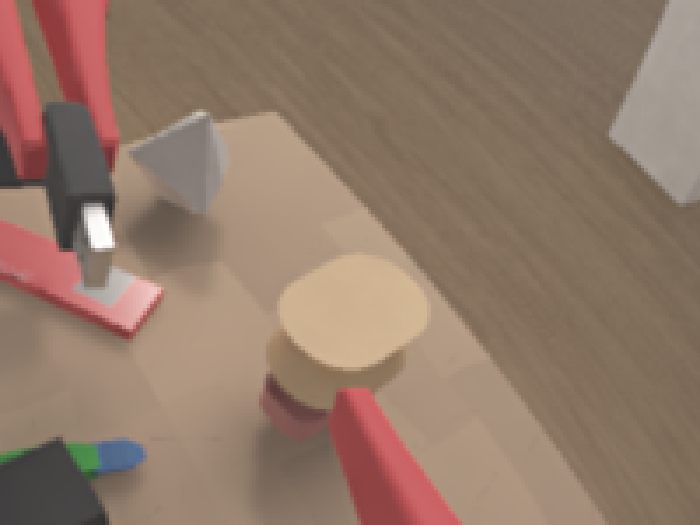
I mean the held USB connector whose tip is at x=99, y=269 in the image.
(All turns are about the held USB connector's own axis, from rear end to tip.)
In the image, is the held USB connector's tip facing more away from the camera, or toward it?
toward
